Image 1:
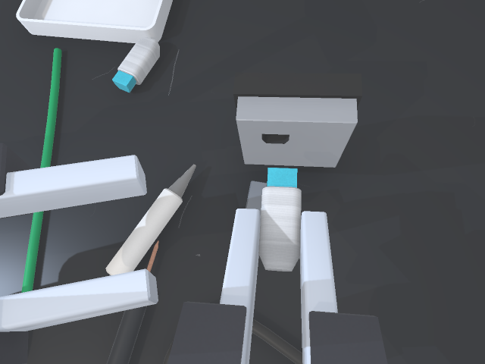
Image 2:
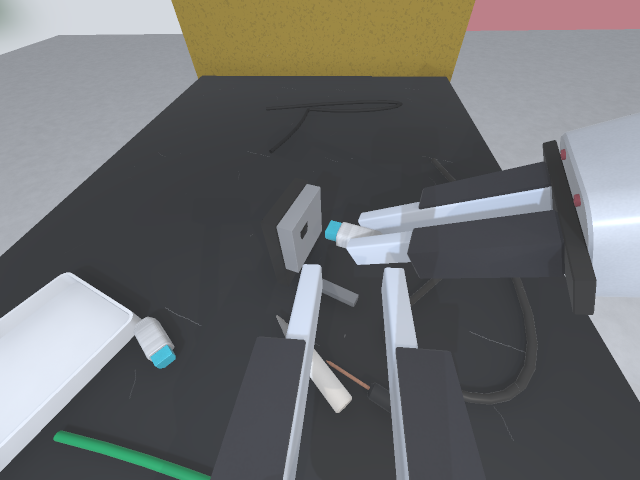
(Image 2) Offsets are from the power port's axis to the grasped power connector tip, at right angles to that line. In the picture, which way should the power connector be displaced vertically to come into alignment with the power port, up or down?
Down
